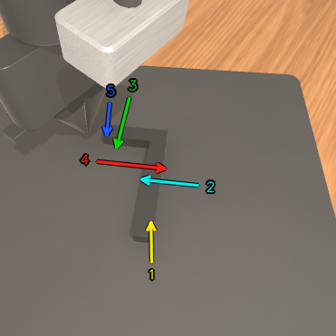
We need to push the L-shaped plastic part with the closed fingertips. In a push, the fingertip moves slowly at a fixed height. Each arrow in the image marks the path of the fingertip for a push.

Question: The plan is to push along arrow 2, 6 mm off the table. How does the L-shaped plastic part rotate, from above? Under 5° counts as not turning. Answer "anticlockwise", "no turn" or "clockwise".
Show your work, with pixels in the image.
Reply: The push goes from (197, 185) to (142, 179).
In the image, it goes mostly left.
The center of mass is at (144, 167).
The push's line passes below the center of mass.
Pushing left, below the center of mass, turns it clockwise.
Answer: clockwise
